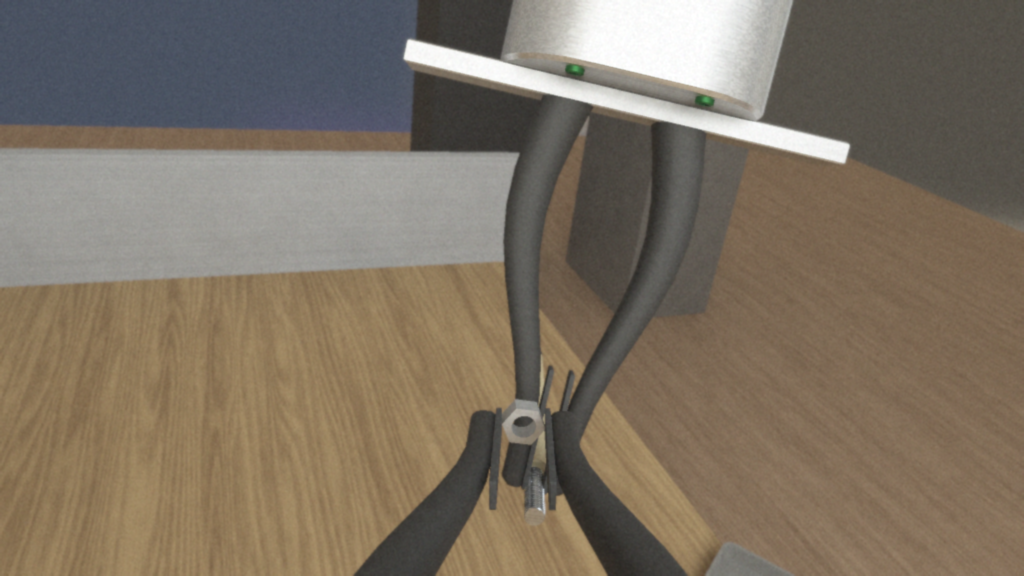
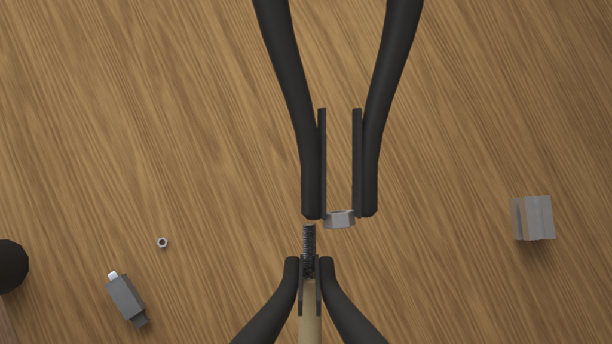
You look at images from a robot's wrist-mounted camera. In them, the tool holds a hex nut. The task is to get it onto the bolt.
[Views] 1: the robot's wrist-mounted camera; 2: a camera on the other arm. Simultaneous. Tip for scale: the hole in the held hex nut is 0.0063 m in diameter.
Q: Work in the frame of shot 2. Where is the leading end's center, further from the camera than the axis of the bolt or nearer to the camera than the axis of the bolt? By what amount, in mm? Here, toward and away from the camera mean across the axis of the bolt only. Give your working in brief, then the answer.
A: Shot 2: leading end at (339, 226), bolt at (309, 223)
Shot 1: leading end at (522, 416), bolt at (534, 516)
Let g be the gap along the axis, d the offset away from shot 2's camera, and s the offset to the right in shot 2
s ≈ 11.5 mm
In shot 2 it looks -1.2 mm out along the axis: 0.98 g + 0.21 d - 0.01 s = -1.2
In shot 1 it looks -24.6 mm out along the axis: 0.53 g + 0.81 d - 0.23 s = -24.6
Solving: g = 5.5 mm, d = -30.7 mm
=> 30.7 mm nearer
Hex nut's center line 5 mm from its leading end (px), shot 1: (523, 426)
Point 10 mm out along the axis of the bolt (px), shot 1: (534, 538)
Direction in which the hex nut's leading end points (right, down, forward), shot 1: [-0.07, -0.33, 0.94]
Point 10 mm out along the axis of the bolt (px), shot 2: (309, 199)
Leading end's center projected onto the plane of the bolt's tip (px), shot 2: (339, 242)
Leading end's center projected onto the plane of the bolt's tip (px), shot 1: (522, 407)
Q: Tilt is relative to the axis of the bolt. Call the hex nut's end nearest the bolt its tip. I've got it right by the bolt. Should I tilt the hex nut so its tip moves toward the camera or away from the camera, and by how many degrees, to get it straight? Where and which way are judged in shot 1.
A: Tip away from the camera, 5°
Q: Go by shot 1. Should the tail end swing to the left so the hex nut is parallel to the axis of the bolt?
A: Yes
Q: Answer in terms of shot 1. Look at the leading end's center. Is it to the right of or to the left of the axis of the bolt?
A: Left
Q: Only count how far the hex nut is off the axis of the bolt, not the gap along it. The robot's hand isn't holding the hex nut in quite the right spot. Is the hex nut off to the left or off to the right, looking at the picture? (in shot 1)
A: It's off to the left.
